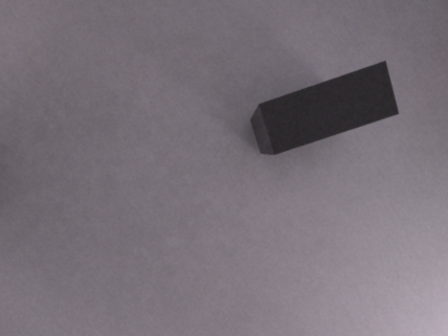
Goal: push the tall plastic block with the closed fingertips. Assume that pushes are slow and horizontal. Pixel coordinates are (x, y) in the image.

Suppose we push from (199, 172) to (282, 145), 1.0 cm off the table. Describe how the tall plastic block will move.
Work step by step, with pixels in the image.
In the image, it goes mostly right.
The center of mass is at (309, 117). Projected to the push's height, it's at (298, 122).
The push's line passes below the center of mass.
Pushing right, below the center of mass, turns it counterclockwise.
Answer: It slides, and turns counterclockwise by about 20° (seen from above).
